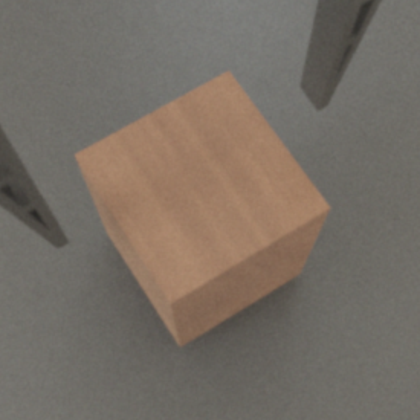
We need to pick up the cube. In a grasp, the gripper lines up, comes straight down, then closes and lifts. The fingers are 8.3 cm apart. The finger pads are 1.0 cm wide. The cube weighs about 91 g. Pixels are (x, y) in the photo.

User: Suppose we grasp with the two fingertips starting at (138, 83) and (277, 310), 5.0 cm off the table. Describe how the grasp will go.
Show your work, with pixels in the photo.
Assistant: Way in: clear.
The fingers overlap it by 0.3 cm from their tips.
Width at the pads: 5.3 cm
Once gripped, the pads press on it head-on.
Weight: about 91 g
Center of mass: (202, 222), 0.0 cm horizontally from the middle of where it's gripped
The pads can hold that.
Answer: It's held firmly, and lifts cleanly.
